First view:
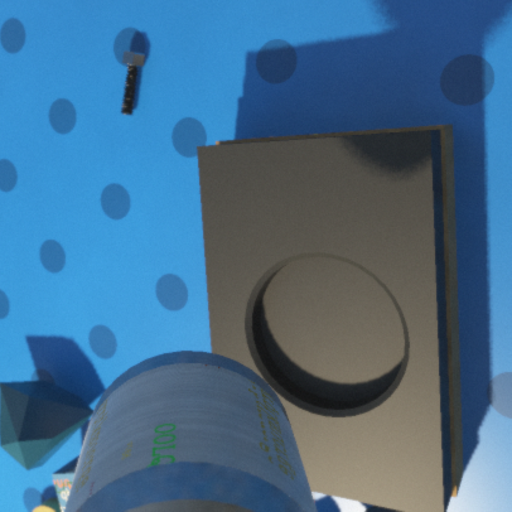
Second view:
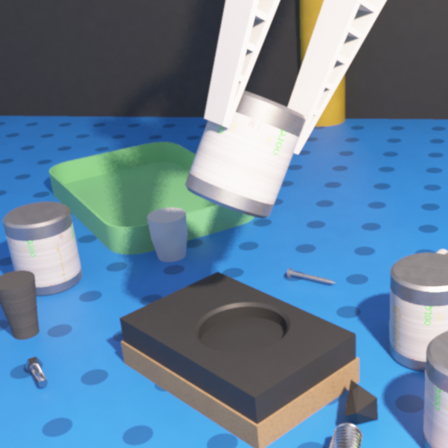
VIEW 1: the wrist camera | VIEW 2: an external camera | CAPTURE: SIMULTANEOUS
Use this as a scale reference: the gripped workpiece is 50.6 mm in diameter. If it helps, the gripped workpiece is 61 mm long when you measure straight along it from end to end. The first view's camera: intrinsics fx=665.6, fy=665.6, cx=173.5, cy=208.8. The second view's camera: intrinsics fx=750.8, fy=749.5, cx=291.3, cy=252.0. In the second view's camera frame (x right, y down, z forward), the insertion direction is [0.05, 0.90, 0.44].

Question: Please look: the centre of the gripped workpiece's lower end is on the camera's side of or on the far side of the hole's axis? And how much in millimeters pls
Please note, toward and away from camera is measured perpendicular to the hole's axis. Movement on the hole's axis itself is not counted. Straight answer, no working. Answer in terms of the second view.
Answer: camera's side, 6 mm
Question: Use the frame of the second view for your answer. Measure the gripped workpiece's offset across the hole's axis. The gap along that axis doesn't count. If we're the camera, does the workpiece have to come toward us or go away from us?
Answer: away from us
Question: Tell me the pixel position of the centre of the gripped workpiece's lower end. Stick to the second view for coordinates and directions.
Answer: [226, 203]
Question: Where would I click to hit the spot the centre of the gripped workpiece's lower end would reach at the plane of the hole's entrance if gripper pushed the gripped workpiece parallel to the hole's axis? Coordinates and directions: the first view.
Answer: [306, 341]
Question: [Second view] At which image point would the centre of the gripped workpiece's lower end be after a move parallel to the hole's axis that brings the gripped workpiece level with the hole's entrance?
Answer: [238, 331]
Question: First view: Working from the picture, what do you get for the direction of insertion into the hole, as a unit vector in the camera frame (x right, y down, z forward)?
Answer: [0.51, -0.13, 0.85]
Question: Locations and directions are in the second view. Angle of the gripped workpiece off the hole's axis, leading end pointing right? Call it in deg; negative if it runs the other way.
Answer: -26
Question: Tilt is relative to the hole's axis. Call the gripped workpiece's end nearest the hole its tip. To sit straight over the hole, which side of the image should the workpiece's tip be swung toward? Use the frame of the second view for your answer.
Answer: Right
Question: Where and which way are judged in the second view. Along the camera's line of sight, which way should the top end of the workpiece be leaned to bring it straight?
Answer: Toward the camera
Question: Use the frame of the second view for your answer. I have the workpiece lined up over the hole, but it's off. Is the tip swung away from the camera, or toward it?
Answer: Toward the camera.
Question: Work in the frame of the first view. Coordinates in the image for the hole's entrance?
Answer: [321, 335]
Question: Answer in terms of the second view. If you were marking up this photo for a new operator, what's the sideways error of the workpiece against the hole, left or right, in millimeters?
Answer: Left, 3 mm
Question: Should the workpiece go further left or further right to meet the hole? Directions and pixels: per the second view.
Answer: right
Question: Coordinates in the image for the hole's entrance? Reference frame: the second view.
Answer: [242, 326]
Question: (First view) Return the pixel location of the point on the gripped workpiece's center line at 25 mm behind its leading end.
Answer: [190, 506]
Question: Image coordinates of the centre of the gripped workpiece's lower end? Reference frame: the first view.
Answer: [189, 443]
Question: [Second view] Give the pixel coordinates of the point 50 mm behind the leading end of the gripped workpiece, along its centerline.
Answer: [257, 119]
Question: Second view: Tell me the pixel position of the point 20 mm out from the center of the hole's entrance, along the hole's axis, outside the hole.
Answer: [240, 298]
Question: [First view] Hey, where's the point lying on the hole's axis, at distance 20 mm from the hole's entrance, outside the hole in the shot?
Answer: [302, 353]
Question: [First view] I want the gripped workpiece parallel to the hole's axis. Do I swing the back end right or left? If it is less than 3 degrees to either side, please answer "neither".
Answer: left
